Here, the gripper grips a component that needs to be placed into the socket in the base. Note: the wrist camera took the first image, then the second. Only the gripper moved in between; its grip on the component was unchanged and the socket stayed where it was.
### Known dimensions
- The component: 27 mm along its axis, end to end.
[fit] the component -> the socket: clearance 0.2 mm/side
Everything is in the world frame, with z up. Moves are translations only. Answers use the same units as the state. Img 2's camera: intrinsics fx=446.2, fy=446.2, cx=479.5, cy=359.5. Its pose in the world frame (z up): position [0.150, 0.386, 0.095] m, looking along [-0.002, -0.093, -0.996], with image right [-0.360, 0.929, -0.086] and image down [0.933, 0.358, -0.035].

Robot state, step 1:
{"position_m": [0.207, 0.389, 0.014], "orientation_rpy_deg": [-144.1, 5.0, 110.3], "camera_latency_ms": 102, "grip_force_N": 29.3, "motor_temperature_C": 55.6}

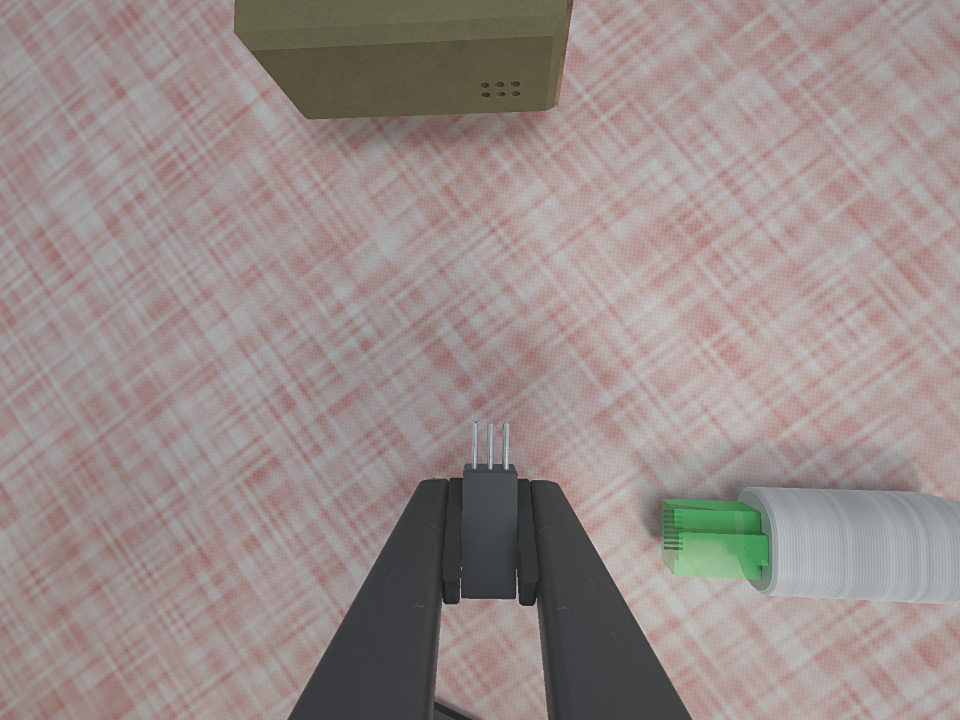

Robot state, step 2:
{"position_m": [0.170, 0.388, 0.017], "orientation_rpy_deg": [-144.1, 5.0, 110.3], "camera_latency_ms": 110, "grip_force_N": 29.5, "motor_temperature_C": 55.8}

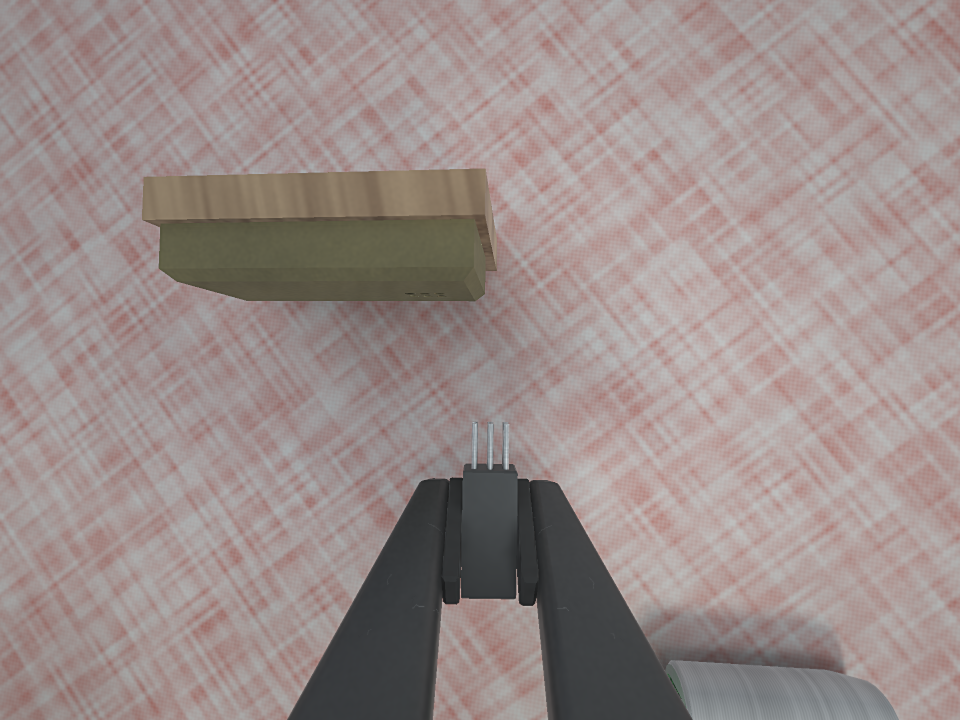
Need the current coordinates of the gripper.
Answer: [0.170, 0.388, 0.017]
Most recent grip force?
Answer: 29.5 N
